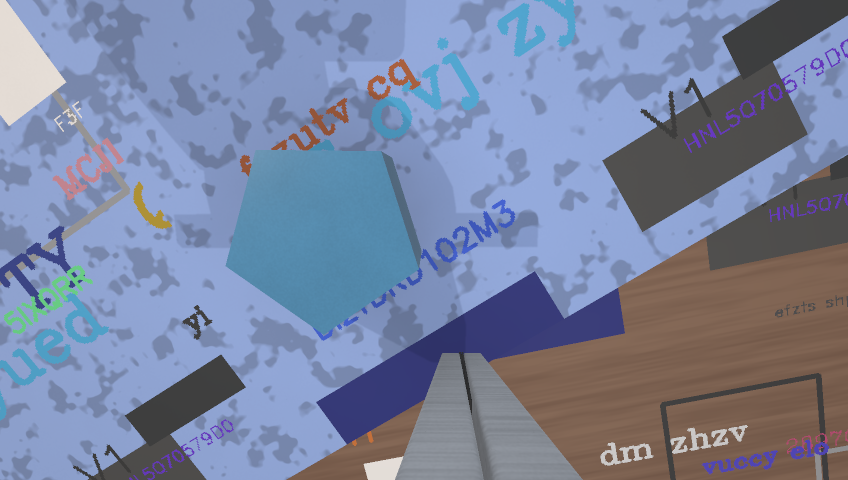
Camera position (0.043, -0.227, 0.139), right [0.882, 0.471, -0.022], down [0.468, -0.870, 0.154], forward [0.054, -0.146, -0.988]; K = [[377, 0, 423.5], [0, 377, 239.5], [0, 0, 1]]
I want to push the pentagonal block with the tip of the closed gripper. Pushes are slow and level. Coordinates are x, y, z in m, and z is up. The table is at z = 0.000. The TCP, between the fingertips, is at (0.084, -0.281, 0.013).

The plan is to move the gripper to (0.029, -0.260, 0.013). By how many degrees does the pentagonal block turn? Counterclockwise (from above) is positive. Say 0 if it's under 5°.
0
